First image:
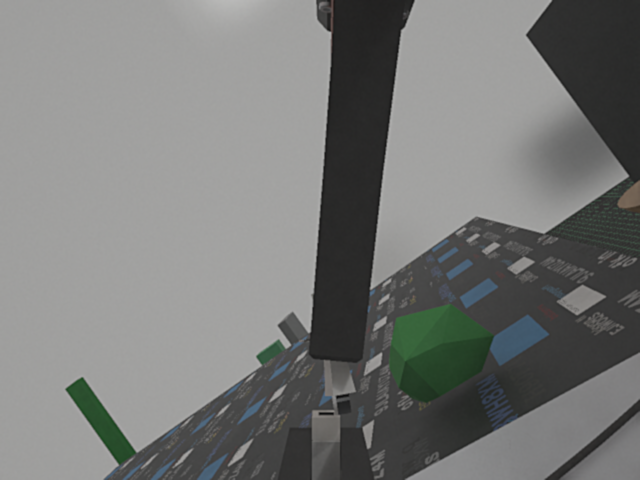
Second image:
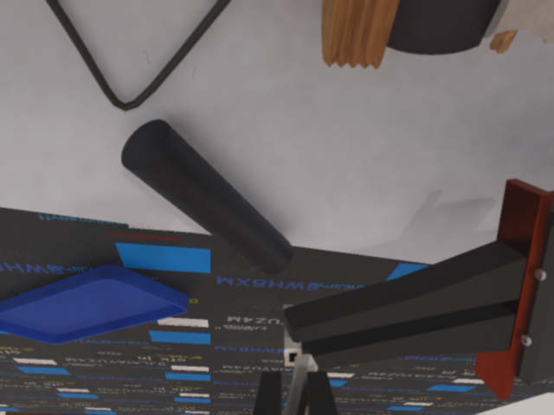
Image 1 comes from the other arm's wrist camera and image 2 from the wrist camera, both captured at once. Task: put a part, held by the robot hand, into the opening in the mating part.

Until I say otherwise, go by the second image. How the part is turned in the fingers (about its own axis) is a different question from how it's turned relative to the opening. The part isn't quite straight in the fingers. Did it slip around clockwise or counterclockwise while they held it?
It slipped around counterclockwise, 23.1 degrees.
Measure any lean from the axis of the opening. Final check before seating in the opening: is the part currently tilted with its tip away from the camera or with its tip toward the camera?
It is tilted with its tip 8.2° toward the camera.
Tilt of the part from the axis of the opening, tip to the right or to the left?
Right
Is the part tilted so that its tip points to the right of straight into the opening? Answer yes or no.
yes
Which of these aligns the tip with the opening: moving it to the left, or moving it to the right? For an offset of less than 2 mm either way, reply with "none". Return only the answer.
Left
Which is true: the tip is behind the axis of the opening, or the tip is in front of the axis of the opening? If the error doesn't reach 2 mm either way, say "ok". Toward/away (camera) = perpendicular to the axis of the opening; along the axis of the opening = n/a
In front
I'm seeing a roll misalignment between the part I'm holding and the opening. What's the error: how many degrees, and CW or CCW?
22.2° CCW
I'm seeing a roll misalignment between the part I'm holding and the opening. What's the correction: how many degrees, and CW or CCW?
22.2° CW
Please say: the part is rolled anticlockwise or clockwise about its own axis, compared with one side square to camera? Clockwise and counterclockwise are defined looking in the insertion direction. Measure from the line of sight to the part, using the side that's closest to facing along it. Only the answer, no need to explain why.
Anticlockwise
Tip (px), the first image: (343, 414)
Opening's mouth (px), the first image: (326, 413)
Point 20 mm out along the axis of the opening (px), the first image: (326, 346)
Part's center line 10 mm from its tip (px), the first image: (338, 378)
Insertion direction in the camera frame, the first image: [0.00, 1.00, 0.01]
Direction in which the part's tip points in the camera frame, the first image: [0.15, 0.97, -0.21]
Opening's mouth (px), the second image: (293, 357)
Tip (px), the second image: (309, 350)
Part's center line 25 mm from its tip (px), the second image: (295, 408)
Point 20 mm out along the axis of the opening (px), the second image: (293, 397)
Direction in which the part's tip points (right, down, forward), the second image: [0.23, -0.51, 0.83]
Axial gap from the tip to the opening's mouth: 2 mm
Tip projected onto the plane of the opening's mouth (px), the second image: (309, 346)
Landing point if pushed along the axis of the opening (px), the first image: (343, 421)
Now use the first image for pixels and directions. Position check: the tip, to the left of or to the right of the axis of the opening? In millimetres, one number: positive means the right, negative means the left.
+5
